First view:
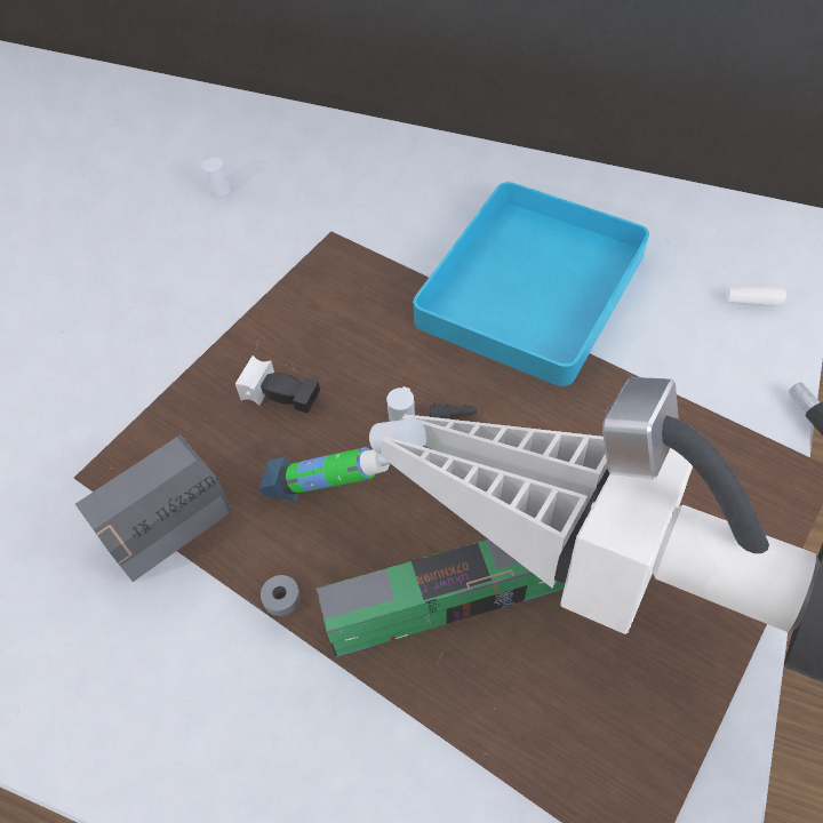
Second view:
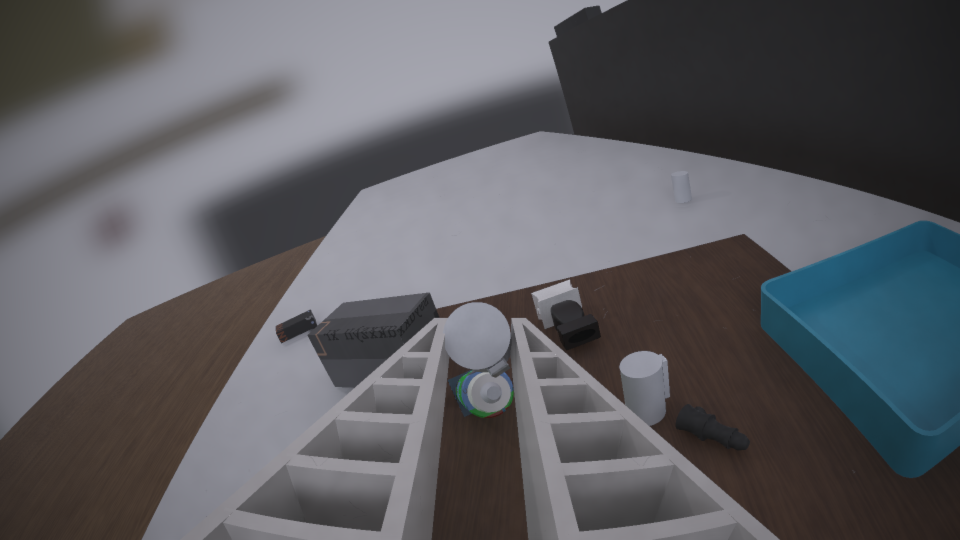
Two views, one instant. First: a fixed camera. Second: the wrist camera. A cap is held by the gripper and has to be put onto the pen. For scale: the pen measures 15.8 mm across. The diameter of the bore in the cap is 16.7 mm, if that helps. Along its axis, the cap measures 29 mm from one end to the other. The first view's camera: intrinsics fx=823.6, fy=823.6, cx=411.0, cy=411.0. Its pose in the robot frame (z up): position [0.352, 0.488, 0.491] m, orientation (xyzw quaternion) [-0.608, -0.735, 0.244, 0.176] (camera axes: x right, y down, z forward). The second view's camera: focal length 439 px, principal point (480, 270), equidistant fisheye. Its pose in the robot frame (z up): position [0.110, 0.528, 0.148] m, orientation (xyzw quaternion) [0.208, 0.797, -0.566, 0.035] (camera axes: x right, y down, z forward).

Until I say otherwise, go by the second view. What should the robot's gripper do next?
Tilt the cap's back end 10° right, pivoting on its leading end. Shift the cap 3.1 mm right and 16.3 mm down in the image. Then push it straight on.

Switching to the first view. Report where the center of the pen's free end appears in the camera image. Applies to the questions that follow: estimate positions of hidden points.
(392, 458)

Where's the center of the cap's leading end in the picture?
(380, 438)

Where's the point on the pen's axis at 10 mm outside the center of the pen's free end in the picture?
(405, 455)

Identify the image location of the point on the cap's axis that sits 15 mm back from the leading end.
(397, 436)

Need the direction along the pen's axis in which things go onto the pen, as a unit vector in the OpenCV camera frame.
[-0.80, 0.19, 0.57]

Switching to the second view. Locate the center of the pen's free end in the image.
(493, 393)

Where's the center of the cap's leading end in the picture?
(484, 345)

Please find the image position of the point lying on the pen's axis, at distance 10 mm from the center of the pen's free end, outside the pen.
(497, 393)

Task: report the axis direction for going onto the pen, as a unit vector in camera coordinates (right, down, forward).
[-0.08, 0.26, 0.96]

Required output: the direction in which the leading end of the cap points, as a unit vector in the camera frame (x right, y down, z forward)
[0.09, 0.26, 0.96]

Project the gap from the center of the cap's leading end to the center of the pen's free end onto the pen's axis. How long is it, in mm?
1.7 mm

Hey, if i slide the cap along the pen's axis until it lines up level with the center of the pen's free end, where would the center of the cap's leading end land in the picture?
(484, 345)

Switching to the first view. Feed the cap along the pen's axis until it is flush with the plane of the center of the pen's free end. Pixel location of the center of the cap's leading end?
(378, 438)

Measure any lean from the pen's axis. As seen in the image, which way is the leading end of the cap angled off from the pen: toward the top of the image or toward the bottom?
top

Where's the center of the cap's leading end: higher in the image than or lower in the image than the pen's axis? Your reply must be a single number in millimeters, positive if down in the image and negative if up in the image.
-13.3

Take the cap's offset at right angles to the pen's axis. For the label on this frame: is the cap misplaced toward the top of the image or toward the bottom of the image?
Top
